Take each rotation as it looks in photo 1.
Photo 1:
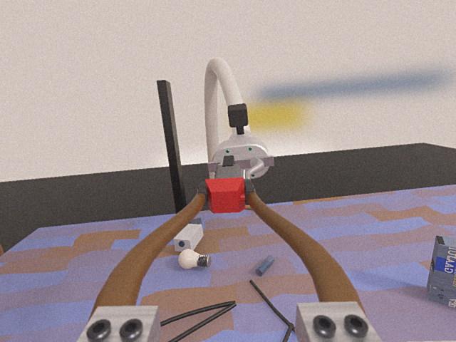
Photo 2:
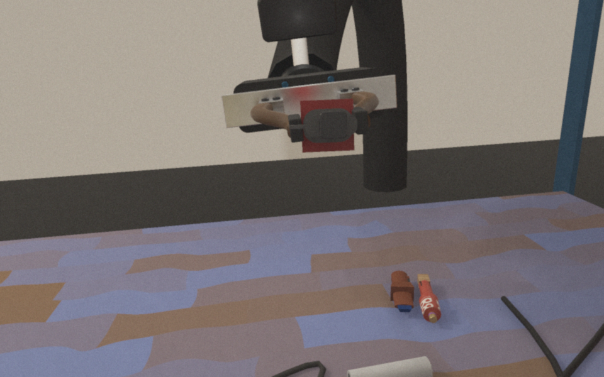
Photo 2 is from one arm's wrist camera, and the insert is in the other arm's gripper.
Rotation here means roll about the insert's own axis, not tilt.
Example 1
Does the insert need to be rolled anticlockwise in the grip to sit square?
No
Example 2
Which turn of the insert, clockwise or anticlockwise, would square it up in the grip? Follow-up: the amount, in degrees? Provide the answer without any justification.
4 deg clockwise
